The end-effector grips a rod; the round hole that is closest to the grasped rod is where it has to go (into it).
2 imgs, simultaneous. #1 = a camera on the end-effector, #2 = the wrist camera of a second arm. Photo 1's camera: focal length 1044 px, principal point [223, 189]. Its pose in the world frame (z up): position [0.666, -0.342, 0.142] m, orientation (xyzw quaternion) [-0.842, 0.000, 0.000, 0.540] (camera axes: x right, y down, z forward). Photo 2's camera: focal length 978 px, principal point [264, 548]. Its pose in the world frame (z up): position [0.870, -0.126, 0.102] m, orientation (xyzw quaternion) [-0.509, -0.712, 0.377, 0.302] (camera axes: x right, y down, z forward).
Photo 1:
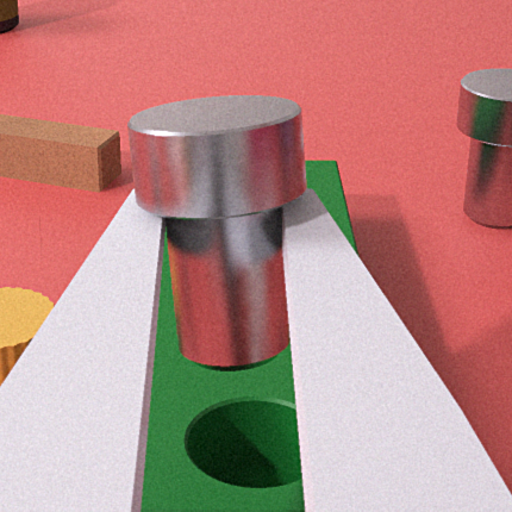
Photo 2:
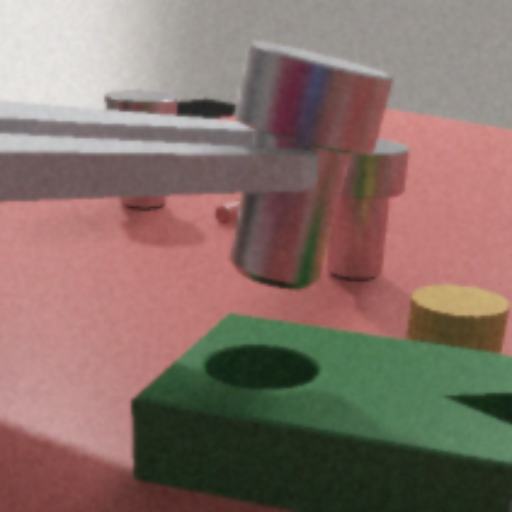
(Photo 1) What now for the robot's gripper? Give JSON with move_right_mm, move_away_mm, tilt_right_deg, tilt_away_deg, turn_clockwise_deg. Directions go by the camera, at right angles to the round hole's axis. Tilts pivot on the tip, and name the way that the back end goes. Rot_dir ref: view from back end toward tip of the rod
{"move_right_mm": 4.0, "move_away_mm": -0.2, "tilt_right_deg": 5, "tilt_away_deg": -9, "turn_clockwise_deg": 0}
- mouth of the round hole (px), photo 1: [256, 439]
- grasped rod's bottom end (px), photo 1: [235, 351]
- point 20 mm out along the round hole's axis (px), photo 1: [257, 348]
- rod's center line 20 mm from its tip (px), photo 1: [225, 245]
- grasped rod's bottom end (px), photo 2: [272, 276]
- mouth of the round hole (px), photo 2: [261, 366]
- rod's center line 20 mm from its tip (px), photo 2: [293, 182]
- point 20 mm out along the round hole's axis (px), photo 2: [265, 277]
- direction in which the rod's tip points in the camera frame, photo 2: [-0.22, 0.84, 0.49]
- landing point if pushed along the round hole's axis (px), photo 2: [268, 360]
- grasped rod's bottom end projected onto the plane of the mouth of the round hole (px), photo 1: [234, 438]
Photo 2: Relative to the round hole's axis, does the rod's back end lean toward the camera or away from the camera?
away
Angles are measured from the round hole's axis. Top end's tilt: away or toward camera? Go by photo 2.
away
